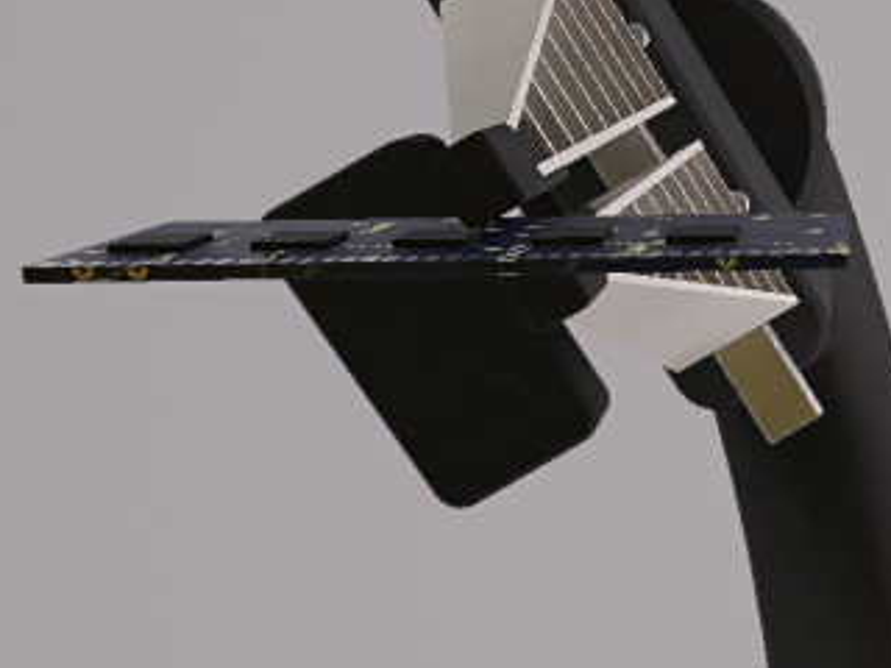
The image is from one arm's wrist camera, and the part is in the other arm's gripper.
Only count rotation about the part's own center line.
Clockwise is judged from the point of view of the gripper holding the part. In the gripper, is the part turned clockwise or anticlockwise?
anticlockwise
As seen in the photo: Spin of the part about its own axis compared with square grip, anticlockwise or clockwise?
clockwise
